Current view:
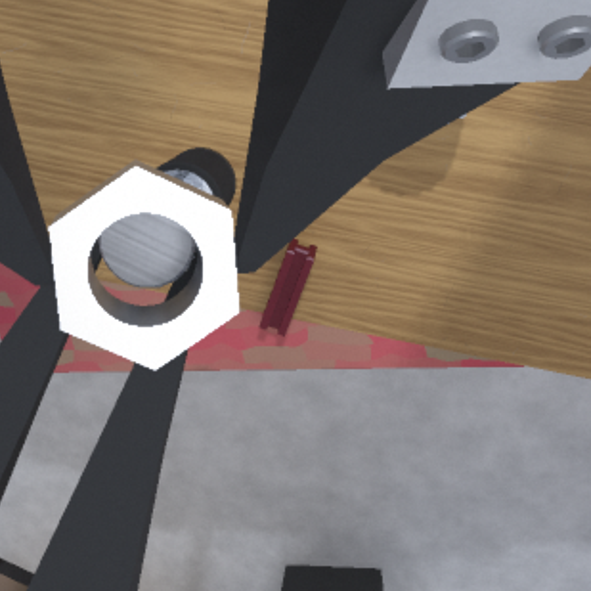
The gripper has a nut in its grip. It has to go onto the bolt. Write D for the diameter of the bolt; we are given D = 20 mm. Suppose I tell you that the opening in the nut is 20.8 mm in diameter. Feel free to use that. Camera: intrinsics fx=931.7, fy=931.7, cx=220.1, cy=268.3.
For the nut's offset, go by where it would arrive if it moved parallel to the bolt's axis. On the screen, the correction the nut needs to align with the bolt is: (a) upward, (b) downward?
(a) upward

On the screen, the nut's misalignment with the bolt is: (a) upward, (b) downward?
(b) downward

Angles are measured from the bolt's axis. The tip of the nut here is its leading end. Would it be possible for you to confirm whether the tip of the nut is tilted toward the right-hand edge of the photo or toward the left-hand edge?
It is tilted toward the left-hand edge.

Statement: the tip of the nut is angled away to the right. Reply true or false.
false

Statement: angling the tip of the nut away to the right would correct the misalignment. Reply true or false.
true
